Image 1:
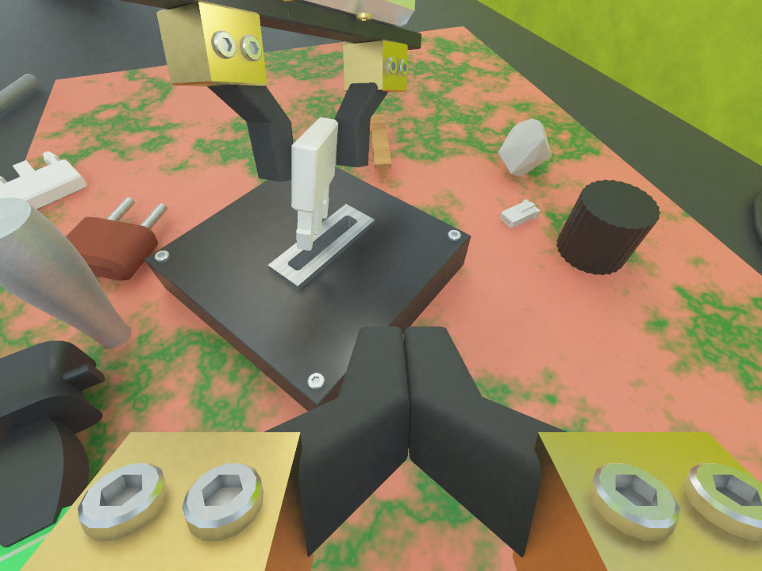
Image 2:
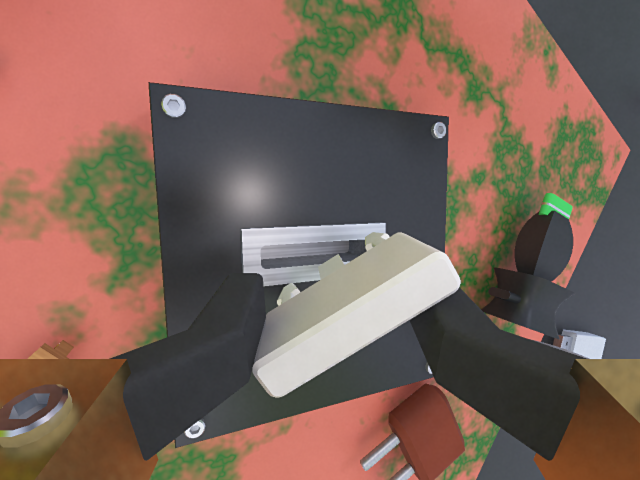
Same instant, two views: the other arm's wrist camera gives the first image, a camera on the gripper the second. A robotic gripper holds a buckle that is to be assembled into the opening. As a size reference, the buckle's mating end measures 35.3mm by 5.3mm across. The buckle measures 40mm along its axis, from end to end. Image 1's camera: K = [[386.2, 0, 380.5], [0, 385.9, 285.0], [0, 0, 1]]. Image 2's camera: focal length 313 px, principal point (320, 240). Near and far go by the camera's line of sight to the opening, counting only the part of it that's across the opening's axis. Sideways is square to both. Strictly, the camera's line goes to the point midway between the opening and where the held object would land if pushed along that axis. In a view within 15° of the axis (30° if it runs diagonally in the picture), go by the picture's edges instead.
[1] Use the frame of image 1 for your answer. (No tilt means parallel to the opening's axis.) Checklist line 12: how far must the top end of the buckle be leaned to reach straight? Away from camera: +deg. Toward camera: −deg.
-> -15°
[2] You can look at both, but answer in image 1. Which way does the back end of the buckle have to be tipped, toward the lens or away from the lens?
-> Toward the lens
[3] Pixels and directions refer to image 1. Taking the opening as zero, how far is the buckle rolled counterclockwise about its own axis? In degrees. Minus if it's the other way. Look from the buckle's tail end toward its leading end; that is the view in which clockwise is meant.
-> 32
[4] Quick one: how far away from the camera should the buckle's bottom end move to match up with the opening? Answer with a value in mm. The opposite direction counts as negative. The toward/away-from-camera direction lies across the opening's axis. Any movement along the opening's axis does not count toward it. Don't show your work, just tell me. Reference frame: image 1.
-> -1.8
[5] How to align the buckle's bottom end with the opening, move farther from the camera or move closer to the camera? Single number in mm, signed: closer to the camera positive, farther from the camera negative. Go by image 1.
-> 1.8
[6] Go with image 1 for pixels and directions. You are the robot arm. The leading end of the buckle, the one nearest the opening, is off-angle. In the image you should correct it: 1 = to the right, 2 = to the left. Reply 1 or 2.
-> 1
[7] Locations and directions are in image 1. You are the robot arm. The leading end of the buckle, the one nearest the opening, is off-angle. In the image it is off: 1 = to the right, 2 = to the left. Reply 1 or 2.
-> 2
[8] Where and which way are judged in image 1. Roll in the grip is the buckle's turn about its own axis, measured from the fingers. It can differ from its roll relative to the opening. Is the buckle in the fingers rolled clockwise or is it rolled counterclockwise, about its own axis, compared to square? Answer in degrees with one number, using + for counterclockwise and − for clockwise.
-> 32
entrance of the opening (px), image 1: (324, 241)
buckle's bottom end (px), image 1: (313, 230)
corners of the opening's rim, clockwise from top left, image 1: (285, 263), (346, 214), (358, 220), (297, 271)
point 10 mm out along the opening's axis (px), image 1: (321, 223)
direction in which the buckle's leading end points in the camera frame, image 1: [-0.14, 0.80, 0.58]
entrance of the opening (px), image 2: (320, 253)
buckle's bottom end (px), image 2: (332, 267)
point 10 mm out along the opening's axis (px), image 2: (334, 258)
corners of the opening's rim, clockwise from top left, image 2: (260, 245), (372, 238), (372, 259), (261, 269)
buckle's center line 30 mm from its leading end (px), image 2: (348, 306)
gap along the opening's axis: 5.3 mm
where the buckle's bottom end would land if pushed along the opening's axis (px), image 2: (325, 264)
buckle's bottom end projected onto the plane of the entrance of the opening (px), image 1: (315, 239)
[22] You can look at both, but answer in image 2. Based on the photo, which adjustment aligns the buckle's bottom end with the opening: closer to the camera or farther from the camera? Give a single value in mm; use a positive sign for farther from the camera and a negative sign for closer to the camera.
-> -3.0
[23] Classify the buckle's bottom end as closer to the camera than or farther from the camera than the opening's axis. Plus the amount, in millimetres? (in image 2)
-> farther, 3.0 mm
